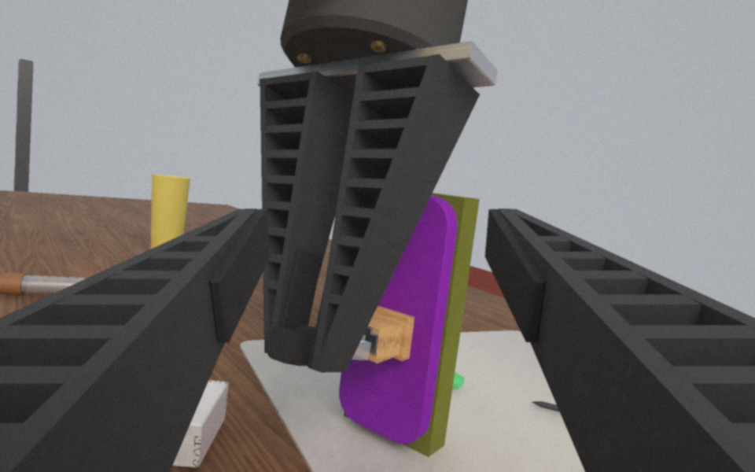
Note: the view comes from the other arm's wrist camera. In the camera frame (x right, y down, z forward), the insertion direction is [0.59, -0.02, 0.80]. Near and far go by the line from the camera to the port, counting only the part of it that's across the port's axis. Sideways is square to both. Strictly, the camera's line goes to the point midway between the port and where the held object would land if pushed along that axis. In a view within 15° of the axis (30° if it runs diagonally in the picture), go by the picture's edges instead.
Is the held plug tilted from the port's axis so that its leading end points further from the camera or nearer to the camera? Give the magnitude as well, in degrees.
5 deg further
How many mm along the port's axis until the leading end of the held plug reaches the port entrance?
7.3 mm
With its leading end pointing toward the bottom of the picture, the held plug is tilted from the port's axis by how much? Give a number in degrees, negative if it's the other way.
12
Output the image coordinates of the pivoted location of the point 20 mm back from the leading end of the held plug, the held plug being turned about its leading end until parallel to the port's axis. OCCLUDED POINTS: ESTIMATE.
[323, 358]
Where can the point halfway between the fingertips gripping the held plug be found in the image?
[304, 362]
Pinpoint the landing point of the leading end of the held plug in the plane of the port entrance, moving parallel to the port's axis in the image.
[369, 344]
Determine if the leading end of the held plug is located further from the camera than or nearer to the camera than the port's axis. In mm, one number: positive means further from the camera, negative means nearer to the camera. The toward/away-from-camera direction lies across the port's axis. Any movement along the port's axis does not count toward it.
-2.5
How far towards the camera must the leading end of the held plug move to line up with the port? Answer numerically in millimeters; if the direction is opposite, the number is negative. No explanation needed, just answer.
-2.5
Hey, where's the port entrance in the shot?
[363, 340]
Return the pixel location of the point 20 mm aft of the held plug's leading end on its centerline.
[324, 346]
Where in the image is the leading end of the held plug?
[358, 347]
